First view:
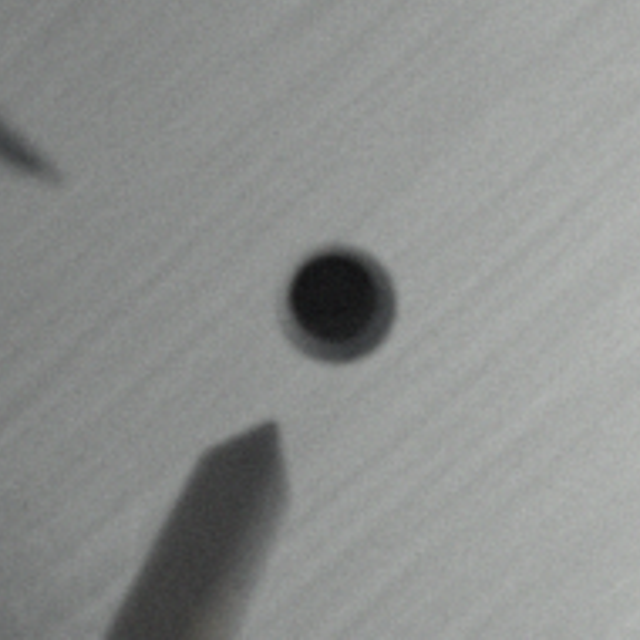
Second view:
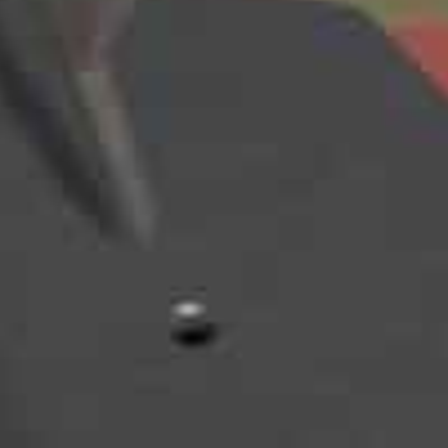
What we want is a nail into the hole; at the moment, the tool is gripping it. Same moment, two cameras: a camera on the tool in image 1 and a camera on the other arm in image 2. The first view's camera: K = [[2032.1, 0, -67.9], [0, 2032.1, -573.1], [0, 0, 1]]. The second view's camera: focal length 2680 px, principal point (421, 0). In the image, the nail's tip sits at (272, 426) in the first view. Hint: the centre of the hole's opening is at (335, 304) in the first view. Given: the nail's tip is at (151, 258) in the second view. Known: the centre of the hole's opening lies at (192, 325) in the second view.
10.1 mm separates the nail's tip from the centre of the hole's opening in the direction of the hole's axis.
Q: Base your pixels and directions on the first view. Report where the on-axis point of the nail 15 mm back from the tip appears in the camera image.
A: (198, 582)
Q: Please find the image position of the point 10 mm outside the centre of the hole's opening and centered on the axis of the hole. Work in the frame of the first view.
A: (373, 395)
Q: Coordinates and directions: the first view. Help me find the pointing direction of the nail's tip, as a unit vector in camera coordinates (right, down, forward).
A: [0.36, 0.02, 0.93]
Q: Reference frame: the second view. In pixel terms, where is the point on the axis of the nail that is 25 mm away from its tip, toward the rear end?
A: (90, 79)
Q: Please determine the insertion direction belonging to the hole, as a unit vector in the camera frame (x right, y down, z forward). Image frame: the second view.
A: [-0.08, 0.74, 0.67]
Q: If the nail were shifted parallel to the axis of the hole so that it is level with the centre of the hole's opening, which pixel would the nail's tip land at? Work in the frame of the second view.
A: (150, 316)
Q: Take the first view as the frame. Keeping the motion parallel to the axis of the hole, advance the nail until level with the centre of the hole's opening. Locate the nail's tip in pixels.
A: (243, 330)
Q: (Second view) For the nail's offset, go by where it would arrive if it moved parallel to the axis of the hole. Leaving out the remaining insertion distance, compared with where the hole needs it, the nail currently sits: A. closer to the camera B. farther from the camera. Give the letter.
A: B
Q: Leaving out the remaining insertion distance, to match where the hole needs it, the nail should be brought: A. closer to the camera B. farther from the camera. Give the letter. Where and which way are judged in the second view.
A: A
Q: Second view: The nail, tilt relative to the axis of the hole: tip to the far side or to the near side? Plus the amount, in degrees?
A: Near side, 13°
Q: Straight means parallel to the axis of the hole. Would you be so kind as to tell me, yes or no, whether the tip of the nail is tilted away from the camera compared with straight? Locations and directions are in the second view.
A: No
